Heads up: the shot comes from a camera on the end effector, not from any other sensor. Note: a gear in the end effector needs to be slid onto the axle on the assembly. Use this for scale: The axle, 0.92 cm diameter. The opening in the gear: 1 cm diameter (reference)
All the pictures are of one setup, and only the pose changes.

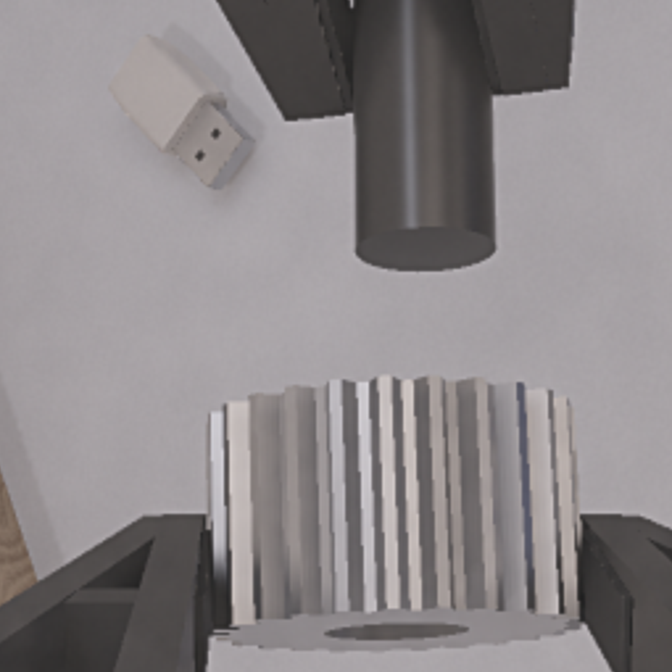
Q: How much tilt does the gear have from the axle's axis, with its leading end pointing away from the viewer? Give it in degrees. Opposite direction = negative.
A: -2
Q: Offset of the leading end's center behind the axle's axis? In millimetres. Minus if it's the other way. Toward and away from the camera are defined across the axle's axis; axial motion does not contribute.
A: 12.3
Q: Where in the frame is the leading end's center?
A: [388, 418]
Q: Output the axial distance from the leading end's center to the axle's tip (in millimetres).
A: 8.1 mm

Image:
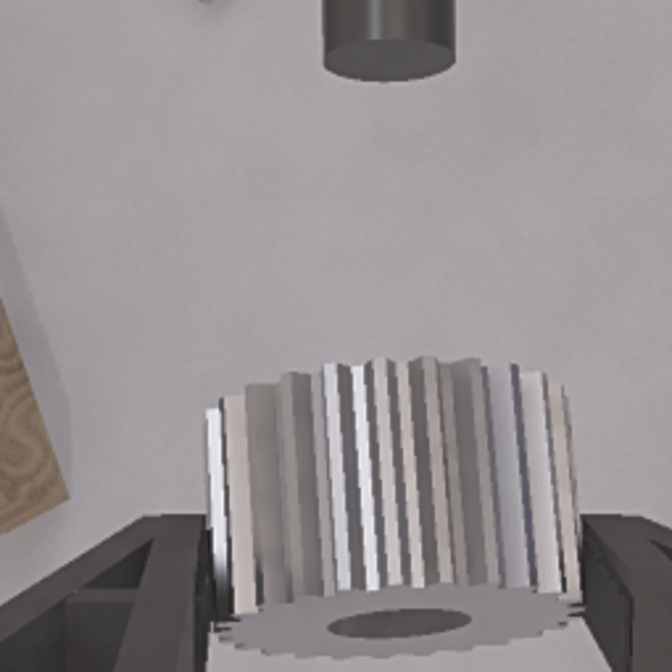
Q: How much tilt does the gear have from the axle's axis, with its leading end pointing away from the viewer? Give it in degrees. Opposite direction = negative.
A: 8
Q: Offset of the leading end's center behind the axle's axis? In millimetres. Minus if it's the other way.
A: 6.6
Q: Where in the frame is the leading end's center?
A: [384, 415]
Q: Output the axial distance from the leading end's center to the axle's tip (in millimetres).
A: 23.4 mm

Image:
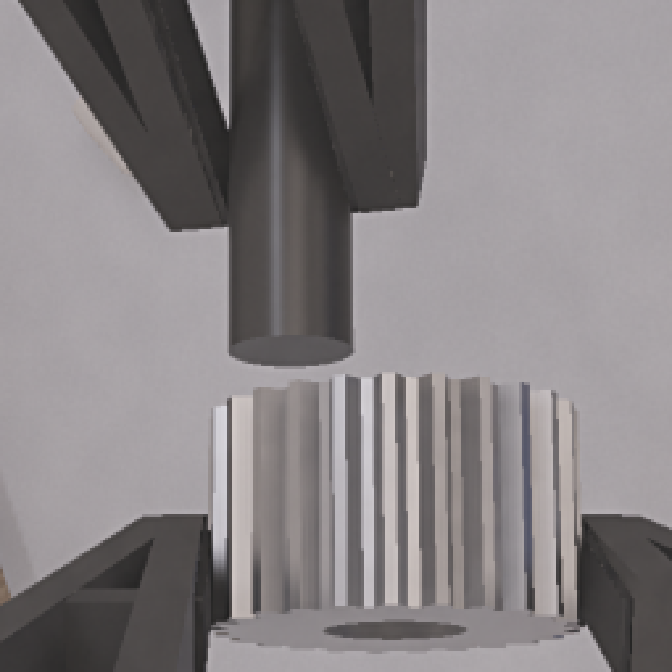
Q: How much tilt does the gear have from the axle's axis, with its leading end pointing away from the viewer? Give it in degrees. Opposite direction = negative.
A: 0
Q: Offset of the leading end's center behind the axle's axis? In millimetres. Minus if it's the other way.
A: -4.7
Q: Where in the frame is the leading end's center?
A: [392, 417]
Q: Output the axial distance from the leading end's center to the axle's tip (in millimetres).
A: 6.1 mm

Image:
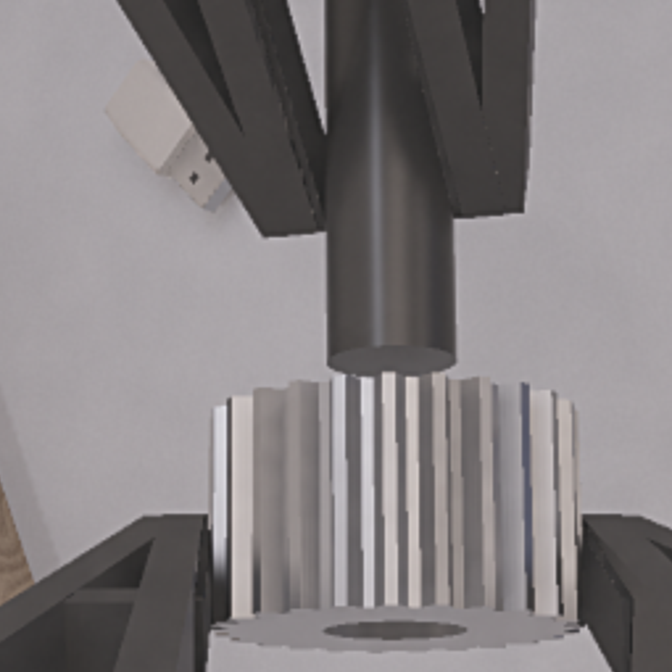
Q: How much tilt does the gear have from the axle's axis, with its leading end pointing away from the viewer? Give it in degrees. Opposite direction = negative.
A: 0
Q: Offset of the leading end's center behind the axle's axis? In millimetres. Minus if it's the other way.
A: 0.0
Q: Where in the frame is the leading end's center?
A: [392, 417]
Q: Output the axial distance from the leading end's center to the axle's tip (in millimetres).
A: 4.0 mm

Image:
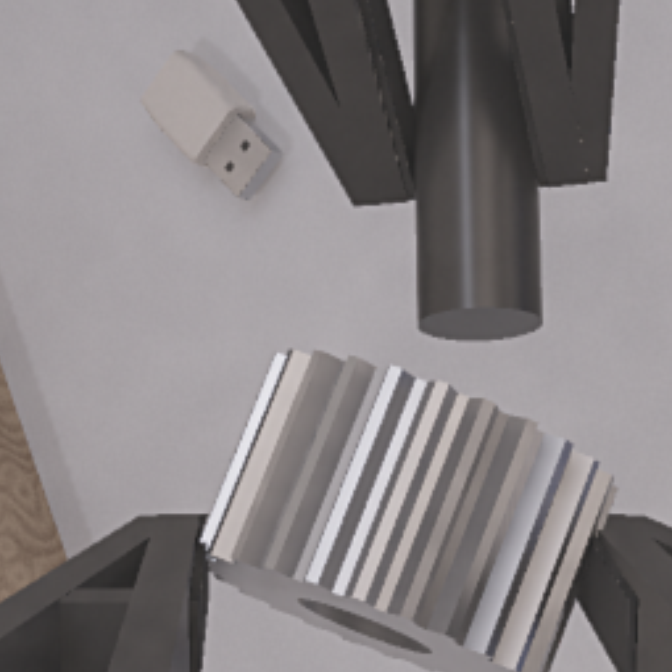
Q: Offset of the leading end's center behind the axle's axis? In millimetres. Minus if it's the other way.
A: -6.4
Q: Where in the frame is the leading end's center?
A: [441, 427]
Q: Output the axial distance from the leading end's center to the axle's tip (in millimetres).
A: 9.1 mm

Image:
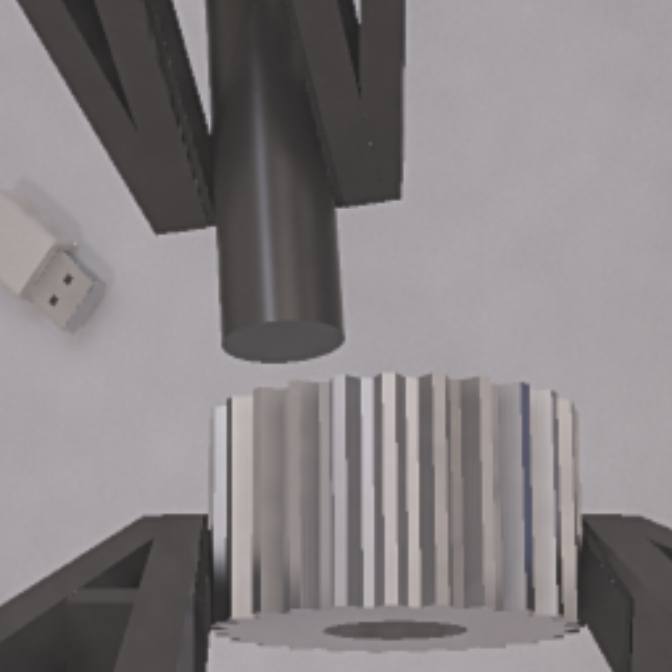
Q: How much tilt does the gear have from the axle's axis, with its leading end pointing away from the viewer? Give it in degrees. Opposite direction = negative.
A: -5
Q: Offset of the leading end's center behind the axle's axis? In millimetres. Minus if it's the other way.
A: -6.1
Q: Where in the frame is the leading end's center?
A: [392, 417]
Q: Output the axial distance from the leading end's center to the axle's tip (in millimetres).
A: 8.4 mm

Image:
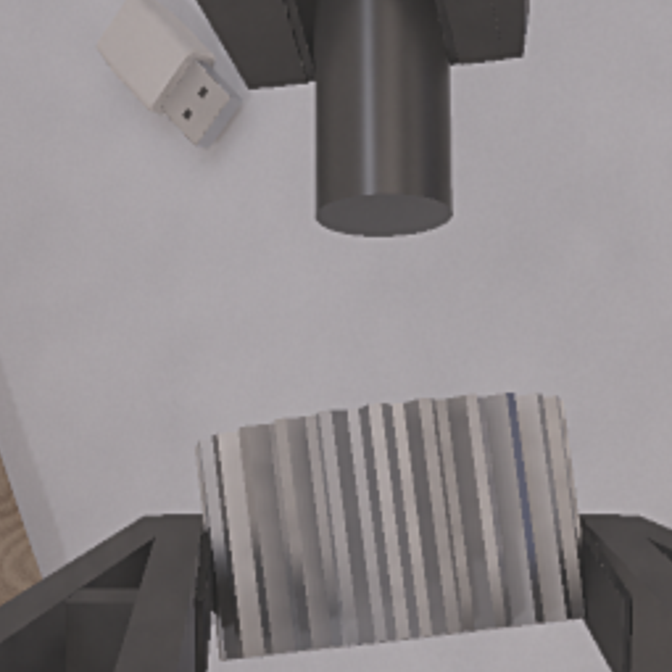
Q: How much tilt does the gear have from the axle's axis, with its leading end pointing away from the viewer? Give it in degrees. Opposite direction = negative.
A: -6
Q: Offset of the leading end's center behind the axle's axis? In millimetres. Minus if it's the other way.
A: 8.4
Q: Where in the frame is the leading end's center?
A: [377, 425]
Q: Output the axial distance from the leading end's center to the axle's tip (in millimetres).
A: 12.4 mm

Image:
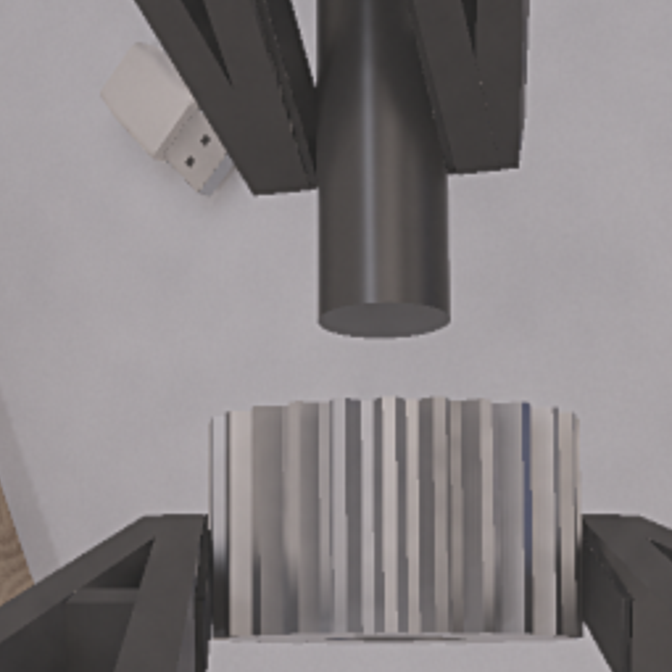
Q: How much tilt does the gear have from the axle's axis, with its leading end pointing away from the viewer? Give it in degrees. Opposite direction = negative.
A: -5
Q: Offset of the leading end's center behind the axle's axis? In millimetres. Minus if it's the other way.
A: 2.6
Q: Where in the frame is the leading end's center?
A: [392, 423]
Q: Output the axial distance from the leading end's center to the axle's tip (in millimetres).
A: 6.6 mm
